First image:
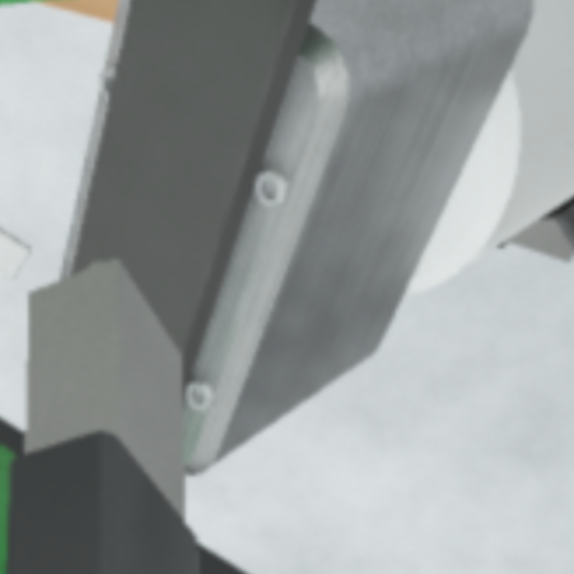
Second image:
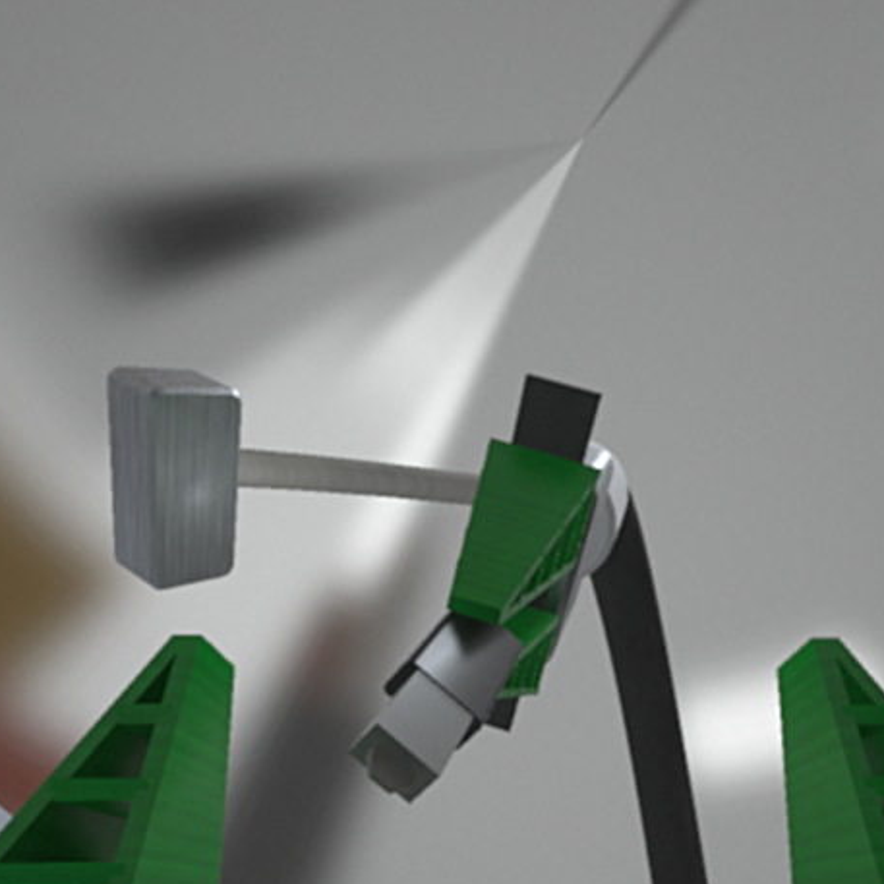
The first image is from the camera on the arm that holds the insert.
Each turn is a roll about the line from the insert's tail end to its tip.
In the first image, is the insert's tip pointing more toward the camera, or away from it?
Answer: Away
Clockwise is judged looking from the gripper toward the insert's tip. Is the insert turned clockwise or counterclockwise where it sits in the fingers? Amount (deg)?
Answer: Counterclockwise, 28 degrees
